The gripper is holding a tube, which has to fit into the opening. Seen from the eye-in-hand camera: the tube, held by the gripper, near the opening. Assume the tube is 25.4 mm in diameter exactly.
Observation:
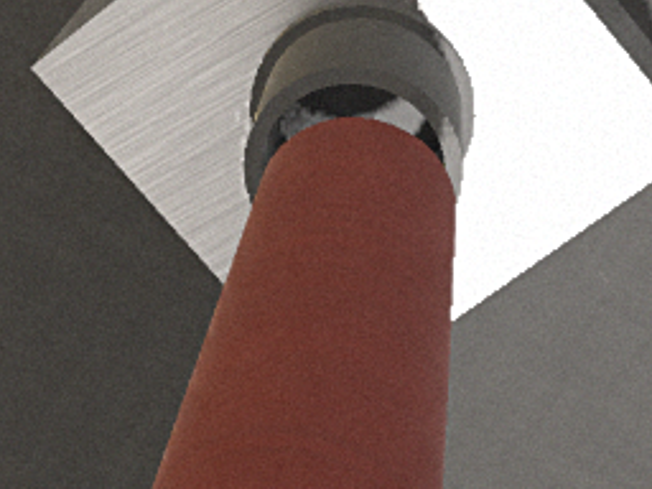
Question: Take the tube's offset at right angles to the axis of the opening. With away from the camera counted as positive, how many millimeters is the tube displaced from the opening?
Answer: -3 mm
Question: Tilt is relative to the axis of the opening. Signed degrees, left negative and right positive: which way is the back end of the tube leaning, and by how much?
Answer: -2°
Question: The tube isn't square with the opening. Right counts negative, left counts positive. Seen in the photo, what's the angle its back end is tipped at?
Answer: 2°
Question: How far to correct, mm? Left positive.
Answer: 1 mm
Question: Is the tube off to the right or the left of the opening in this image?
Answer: The right
